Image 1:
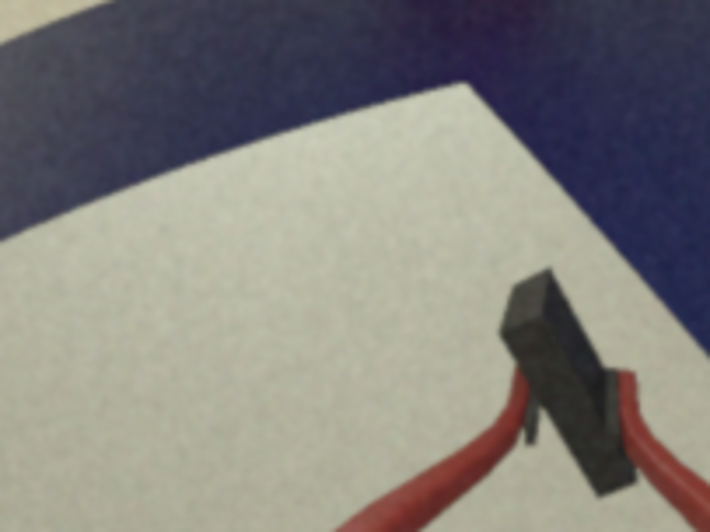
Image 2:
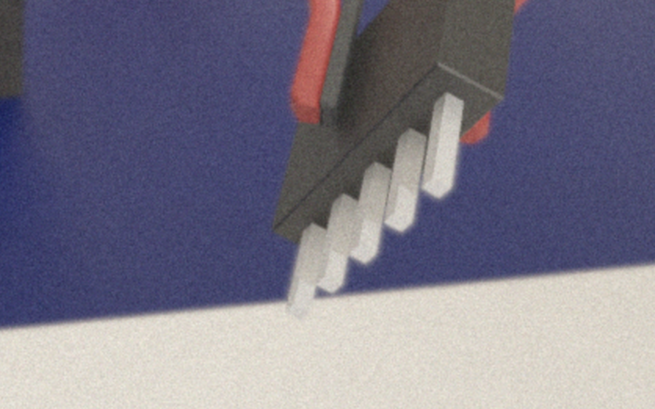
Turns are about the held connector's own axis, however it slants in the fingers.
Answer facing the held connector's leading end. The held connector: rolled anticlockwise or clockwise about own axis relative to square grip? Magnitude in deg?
Clockwise, 30 degrees
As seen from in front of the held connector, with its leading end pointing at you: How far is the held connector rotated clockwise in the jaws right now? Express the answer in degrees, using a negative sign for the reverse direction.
30
